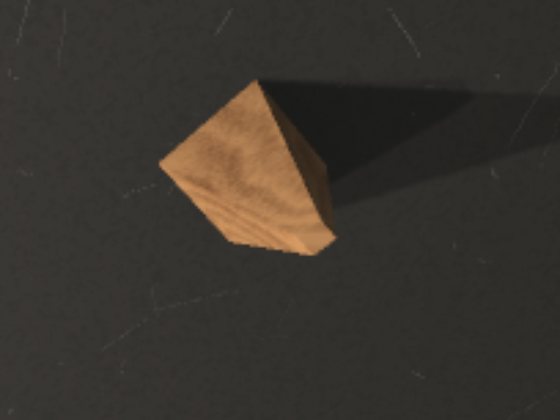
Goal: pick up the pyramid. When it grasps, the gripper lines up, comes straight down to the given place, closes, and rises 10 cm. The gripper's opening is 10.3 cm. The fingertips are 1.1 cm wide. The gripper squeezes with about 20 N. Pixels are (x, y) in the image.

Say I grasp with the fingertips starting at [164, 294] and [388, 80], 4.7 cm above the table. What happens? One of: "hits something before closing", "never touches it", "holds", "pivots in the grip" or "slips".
holds
